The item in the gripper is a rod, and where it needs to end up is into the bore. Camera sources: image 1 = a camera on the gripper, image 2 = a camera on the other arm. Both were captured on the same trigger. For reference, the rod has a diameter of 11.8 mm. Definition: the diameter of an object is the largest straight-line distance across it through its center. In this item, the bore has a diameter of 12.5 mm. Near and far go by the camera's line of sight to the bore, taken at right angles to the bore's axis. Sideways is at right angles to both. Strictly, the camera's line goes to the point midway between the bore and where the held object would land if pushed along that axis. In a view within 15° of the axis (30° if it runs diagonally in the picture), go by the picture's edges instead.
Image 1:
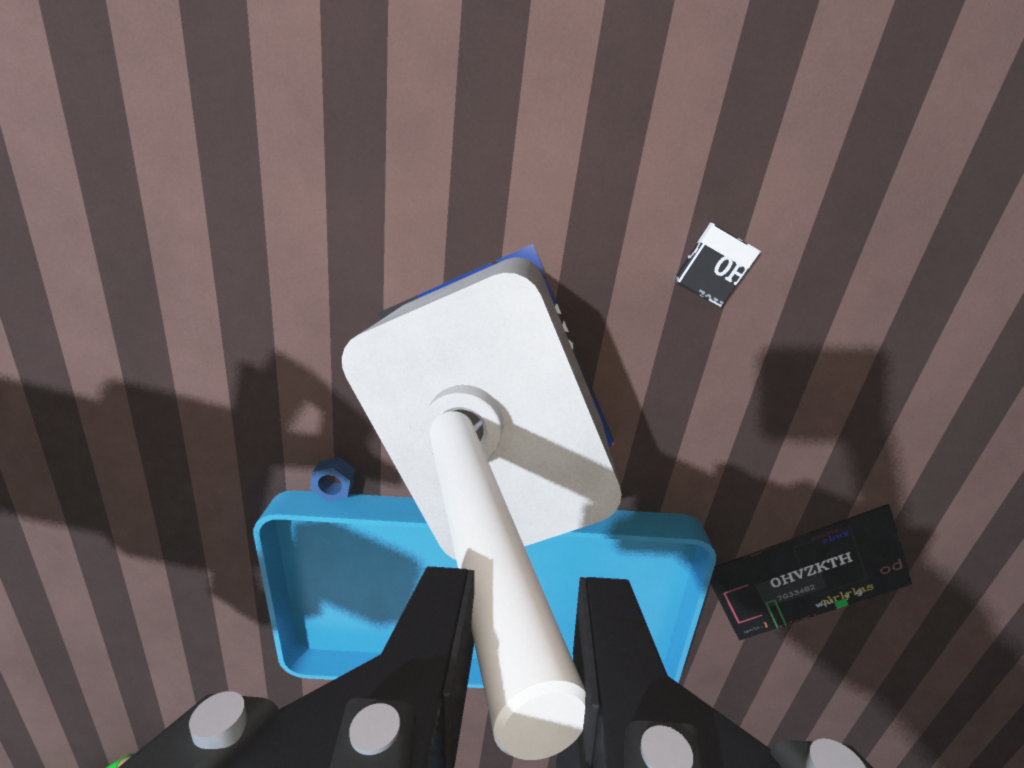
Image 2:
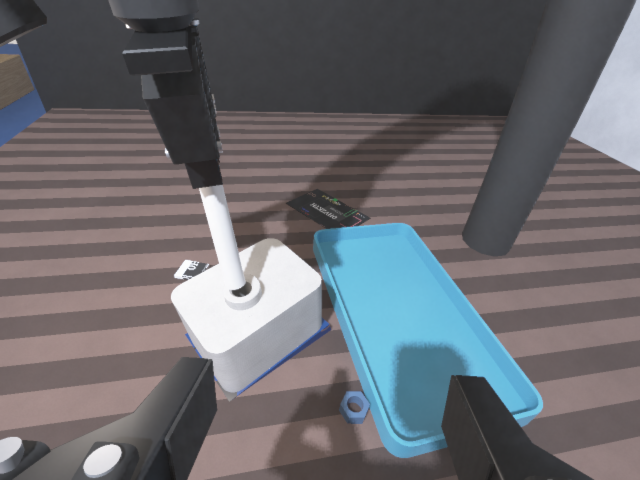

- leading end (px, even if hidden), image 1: (451, 430)
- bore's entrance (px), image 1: (461, 431)
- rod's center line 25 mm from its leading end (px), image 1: (465, 474)
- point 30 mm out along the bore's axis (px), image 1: (440, 486)
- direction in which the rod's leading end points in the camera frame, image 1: [-0.24, -0.31, 0.92]
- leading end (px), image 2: (235, 285)
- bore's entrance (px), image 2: (241, 287)
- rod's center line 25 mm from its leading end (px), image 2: (226, 248)
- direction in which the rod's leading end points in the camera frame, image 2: [0.10, 0.89, 0.44]
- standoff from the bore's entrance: 5.3 mm
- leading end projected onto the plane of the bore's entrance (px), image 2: (237, 290)
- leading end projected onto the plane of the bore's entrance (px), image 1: (454, 422)

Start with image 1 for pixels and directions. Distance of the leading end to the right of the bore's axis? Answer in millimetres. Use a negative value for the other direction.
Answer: -2.6

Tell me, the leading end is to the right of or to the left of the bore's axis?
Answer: left

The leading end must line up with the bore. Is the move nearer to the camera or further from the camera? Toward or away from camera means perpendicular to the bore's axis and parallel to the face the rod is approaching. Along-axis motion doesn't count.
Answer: further

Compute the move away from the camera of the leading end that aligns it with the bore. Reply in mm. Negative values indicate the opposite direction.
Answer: 1.9

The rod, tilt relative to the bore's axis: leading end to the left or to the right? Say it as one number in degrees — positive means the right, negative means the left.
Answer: -16

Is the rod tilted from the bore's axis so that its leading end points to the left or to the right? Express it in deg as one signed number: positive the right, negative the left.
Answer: -16

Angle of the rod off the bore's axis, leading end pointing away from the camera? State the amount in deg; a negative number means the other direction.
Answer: 7

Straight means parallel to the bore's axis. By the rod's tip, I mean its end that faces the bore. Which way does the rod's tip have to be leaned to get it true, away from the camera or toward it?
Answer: Toward
